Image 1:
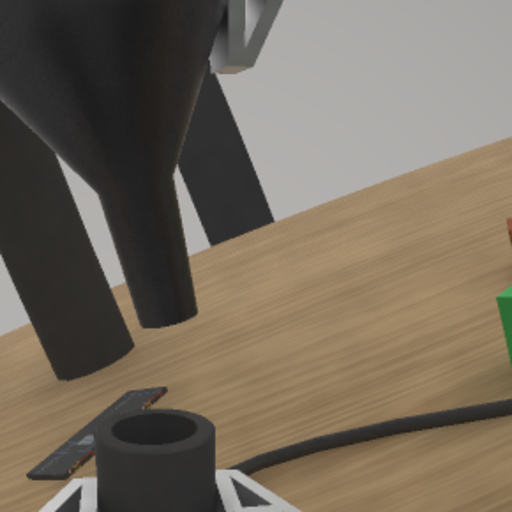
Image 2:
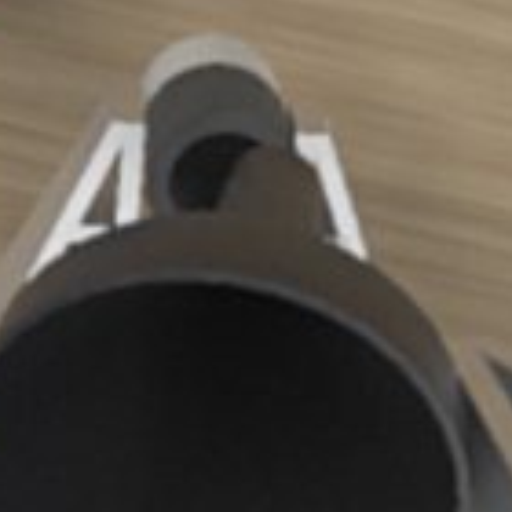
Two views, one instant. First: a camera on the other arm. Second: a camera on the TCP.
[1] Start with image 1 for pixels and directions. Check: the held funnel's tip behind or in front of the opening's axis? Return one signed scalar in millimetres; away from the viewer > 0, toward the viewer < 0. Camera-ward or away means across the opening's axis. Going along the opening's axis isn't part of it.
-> 9
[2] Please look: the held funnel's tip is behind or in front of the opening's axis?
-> behind
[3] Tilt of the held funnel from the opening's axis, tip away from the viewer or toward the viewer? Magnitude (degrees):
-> 3° away
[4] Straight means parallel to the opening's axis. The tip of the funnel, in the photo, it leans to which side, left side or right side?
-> right
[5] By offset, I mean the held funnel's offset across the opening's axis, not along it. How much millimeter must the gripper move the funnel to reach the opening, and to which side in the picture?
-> 3 mm to the left
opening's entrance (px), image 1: (154, 428)
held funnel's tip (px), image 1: (169, 318)
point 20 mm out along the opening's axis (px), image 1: (150, 317)
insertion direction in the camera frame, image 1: [0.04, 0.95, 0.31]
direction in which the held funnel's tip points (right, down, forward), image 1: [0.24, 0.91, 0.34]
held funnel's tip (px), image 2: (275, 186)
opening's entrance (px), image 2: (224, 184)
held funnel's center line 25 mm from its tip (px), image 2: (252, 287)
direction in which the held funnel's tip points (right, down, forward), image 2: [0.16, -0.41, 0.90]
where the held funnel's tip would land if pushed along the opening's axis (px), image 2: (259, 129)
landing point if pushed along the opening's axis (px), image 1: (171, 411)
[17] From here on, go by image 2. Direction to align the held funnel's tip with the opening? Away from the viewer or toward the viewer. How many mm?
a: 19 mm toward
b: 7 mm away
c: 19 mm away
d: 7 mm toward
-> b
